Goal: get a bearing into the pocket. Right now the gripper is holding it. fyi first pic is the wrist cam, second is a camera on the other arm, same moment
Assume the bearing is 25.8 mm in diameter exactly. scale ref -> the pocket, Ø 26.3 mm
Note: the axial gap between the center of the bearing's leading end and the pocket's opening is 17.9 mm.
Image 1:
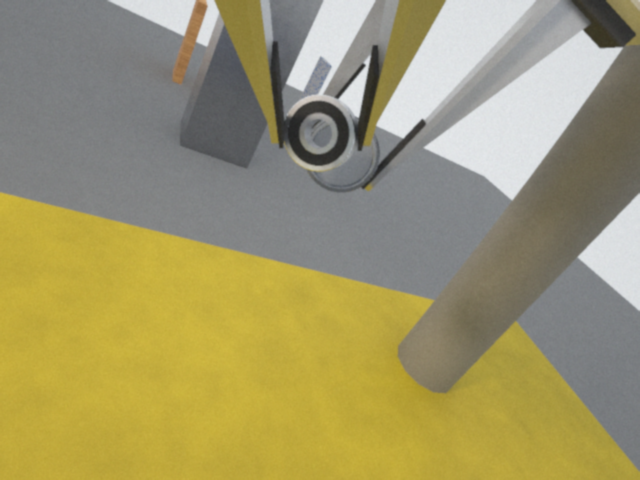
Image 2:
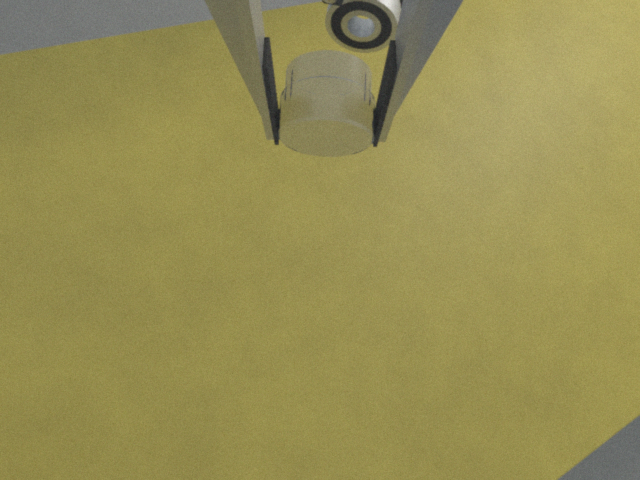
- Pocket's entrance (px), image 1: (341, 155)
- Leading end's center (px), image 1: (323, 133)
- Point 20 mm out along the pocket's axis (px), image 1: (340, 159)
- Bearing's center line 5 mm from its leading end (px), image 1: (320, 133)
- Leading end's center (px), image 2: (360, 26)
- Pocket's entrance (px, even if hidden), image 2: (328, 75)
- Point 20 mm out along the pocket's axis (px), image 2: (331, 24)
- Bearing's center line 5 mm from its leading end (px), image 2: (363, 15)
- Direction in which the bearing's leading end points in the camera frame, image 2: [-0.19, 0.94, -0.28]
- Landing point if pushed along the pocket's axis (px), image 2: (359, 73)
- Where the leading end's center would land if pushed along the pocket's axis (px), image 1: (325, 133)
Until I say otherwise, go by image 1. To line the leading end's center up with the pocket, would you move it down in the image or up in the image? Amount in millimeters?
8.9 mm down
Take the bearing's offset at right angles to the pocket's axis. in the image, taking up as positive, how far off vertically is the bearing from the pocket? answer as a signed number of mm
+8.9 mm
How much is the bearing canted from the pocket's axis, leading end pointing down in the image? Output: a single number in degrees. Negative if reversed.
0
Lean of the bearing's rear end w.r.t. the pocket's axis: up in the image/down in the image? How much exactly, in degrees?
0°
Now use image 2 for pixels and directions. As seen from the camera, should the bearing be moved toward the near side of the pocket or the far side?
far
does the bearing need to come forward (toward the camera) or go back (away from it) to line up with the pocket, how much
back, 2.2 mm
